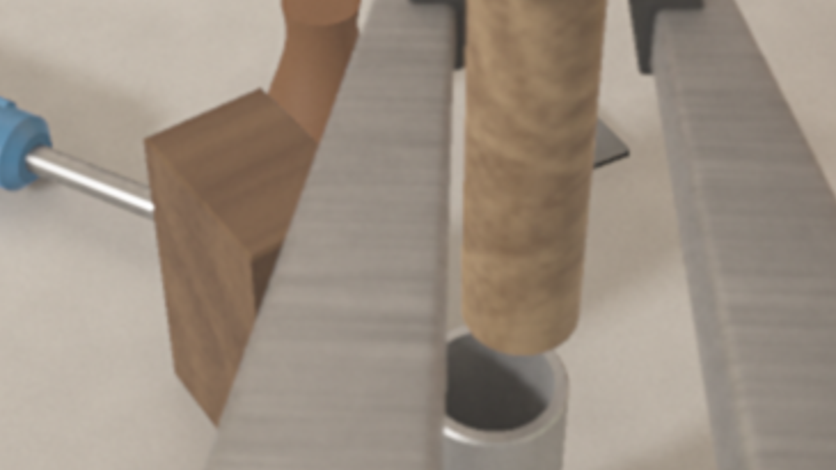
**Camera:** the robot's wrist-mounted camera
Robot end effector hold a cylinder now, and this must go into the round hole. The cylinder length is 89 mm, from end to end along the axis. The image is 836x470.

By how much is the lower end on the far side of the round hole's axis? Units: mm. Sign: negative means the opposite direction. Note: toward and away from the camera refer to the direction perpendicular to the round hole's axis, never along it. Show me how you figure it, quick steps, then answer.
Lower end at (519, 317), round hole at (490, 379)
Gap along the axis ≈ 10.7 mm
Pushed straight in, it lands at (517, 369)
Its miss has a component of 11.9 px away from the camera
Scale that way ≈ 5.58 px/mm
Offset = 11.9 / 5.58 = 2.1 mm
=> 2.1

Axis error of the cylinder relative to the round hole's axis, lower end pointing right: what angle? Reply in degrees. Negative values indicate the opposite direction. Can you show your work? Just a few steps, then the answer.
Lower end at (519, 317)
50 mm back along its center line: (534, 37)
If it were straight, that would be at (535, 26)
The difference has a component of 0.4 px left
At about 8.47 px/mm, that's 0.4 / 8.47 = 0.0 mm
Its upper end leans asin(0.0 / 50) = 0° that way
=> 0

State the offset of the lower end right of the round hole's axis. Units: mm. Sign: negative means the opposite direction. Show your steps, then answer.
Lower end at (519, 317), round hole at (490, 379)
Gap along the axis ≈ 10.7 mm
Pushed straight in, it lands at (517, 369)
Its miss has a component of 25.7 px right
Scale that way ≈ 7.11 px/mm
Offset = 25.7 / 7.11 = 3.6 mm
=> 3.6

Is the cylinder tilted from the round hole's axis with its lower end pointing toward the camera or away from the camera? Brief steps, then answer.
Lower end at (519, 317)
50 mm back along its center line: (534, 37)
If it were straight, that would be at (535, 26)
The difference has a component of 11.3 px toward the camera
At about 5.06 px/mm, that's 11.3 / 5.06 = 2.2 mm
Its upper end leans asin(2.2 / 50) = 3° that way, so its lower end points away from the camera
=> Away
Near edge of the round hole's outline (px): (488, 432)
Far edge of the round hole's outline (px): (493, 330)
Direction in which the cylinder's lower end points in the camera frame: [0.02, 0.80, 0.59]
